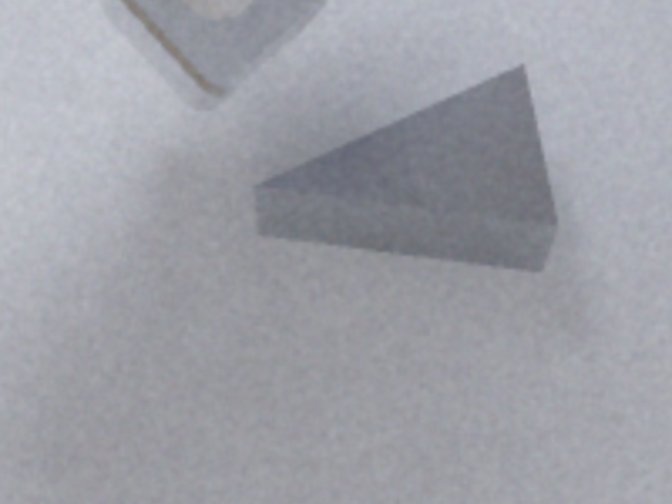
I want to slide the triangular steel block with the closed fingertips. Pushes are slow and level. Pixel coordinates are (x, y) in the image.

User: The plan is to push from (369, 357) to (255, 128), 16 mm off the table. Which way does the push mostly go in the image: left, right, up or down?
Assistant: up

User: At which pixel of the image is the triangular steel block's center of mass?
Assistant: (441, 183)

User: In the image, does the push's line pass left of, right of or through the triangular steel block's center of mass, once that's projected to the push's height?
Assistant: Left of it

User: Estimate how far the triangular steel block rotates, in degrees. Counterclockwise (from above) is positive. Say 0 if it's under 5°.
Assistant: -34
